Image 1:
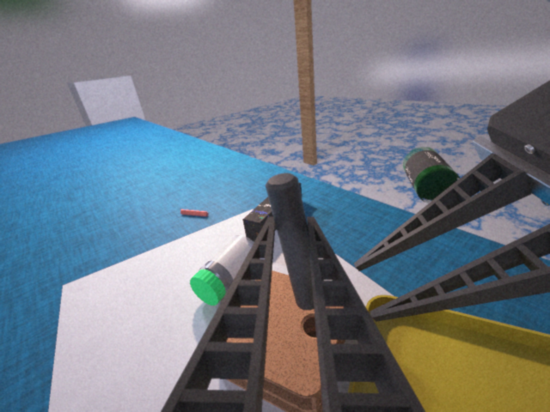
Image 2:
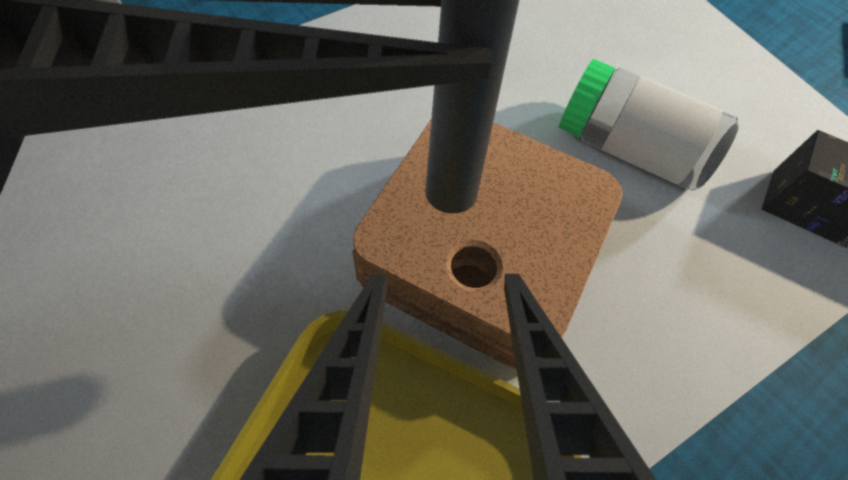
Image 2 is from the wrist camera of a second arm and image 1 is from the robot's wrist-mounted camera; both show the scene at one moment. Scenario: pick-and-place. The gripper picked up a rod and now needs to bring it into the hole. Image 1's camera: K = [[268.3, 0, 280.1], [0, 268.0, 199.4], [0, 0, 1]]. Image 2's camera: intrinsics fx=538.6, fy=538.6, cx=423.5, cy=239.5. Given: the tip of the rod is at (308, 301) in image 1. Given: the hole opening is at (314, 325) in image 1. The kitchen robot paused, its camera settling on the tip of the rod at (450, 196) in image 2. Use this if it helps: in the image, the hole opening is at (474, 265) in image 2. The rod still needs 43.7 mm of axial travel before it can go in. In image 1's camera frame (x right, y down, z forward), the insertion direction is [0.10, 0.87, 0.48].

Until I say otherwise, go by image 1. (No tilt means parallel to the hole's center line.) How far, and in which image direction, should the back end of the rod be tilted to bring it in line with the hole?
6° to the right

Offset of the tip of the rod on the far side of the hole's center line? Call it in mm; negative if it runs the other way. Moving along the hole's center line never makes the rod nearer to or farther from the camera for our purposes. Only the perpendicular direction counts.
-13.6

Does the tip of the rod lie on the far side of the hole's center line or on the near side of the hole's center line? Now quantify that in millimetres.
near side, 13.6 mm

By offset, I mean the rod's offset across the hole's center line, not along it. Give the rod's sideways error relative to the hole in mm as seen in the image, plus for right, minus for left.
-3.2 mm

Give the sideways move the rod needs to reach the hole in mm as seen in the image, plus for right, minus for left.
+3.2 mm
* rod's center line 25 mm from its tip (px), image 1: (302, 274)
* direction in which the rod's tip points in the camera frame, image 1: [0.21, 0.86, 0.47]
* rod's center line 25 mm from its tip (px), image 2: (458, 142)
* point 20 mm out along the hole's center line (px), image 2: (481, 241)
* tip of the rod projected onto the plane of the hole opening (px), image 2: (440, 254)
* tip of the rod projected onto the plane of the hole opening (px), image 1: (311, 342)

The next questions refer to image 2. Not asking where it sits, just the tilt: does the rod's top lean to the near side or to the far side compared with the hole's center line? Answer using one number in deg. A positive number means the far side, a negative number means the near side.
6

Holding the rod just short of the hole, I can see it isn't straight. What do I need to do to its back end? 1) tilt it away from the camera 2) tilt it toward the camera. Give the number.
2

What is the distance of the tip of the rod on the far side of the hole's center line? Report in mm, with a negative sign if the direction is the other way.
0.9

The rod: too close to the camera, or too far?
Too far
